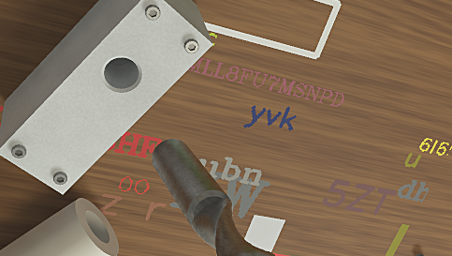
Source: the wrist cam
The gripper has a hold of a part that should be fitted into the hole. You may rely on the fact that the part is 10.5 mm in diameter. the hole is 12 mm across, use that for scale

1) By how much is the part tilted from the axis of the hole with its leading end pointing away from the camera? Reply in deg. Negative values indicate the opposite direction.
10
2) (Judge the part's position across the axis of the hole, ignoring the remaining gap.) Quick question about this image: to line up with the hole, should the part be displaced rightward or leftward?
It should be displaced leftward.
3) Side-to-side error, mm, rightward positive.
10.1 mm
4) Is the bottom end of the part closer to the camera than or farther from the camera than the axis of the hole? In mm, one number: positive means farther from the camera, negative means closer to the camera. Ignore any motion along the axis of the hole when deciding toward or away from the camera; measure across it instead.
-6.3
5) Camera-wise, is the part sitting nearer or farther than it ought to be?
nearer
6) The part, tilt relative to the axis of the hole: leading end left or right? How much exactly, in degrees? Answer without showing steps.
9° left
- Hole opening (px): [121, 74]
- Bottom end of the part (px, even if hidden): [170, 156]
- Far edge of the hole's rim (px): [124, 89]
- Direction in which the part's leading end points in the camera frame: [-0.37, -0.35, 0.86]
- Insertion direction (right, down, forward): [-0.23, -0.53, 0.82]
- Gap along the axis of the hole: 68.3 mm
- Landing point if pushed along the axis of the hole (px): [148, 53]
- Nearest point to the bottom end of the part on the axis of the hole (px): [136, 182]
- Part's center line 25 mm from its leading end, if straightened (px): [182, 210]
